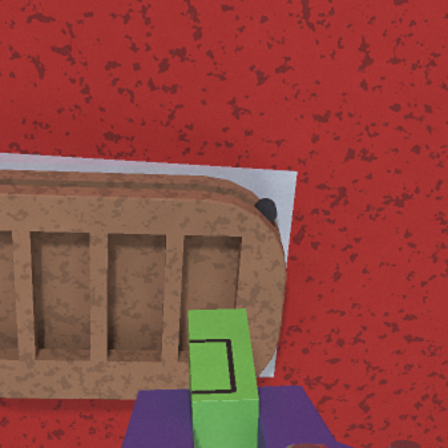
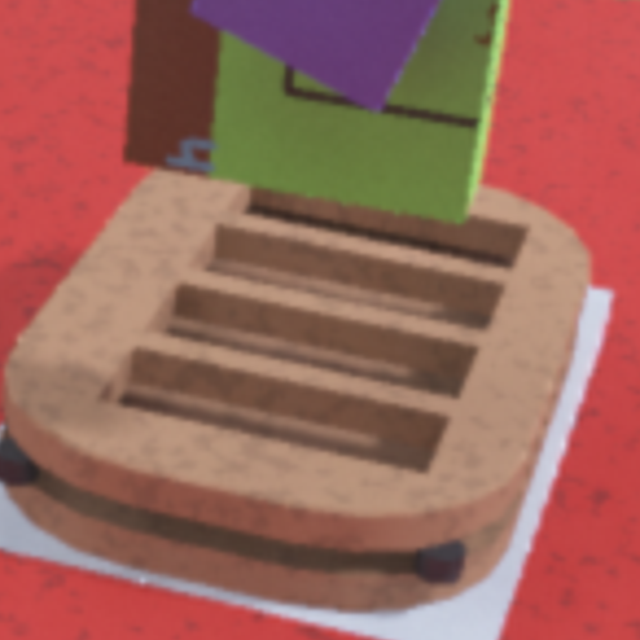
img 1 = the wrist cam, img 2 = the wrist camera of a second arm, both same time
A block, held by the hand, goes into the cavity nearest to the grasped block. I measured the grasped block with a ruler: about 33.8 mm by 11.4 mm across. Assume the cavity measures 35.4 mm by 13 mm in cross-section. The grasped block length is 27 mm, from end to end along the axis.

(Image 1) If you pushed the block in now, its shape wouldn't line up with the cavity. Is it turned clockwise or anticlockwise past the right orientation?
It's turned anticlockwise past it.
